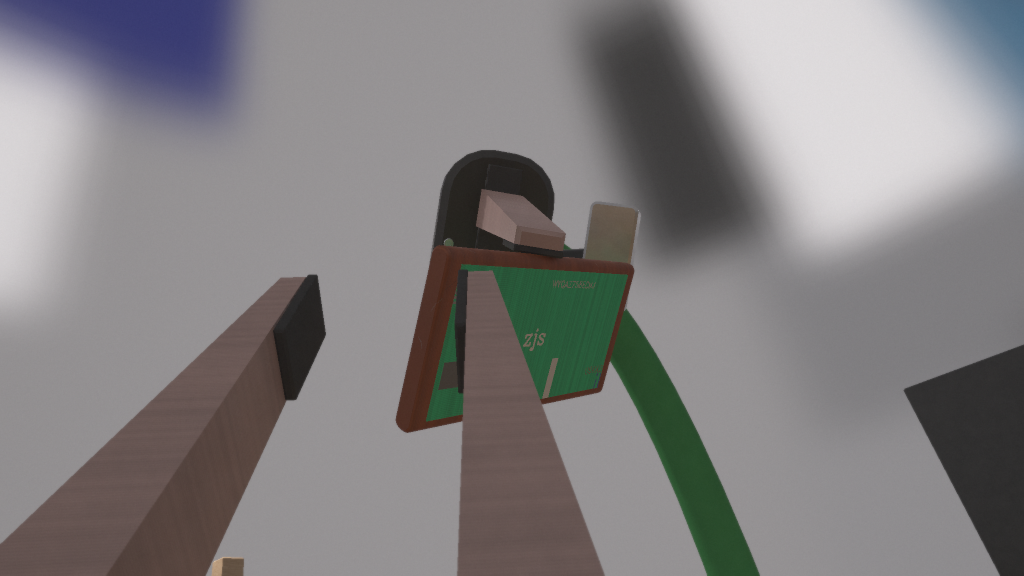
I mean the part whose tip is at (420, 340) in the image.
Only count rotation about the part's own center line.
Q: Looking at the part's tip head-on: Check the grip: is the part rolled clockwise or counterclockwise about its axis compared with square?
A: Clockwise
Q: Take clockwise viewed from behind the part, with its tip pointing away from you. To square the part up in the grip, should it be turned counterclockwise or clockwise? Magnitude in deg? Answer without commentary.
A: Clockwise, 5°
